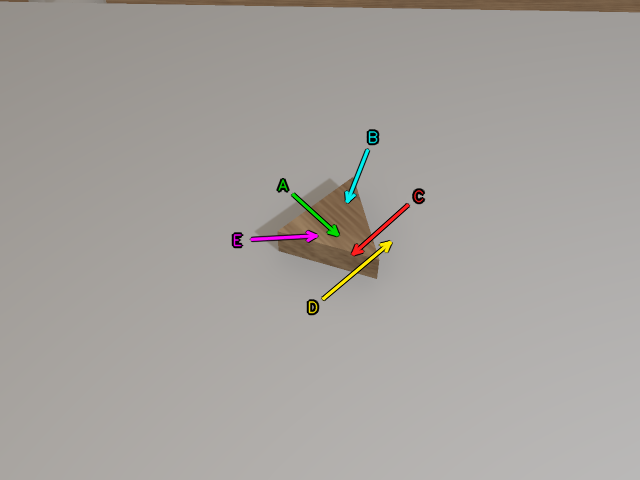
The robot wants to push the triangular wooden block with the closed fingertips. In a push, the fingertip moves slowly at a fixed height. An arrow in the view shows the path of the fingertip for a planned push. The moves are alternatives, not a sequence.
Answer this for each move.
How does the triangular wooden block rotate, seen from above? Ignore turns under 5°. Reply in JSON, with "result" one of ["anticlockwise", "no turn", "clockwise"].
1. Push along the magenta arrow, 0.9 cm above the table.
{"result": "anticlockwise"}
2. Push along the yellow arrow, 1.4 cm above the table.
{"result": "anticlockwise"}
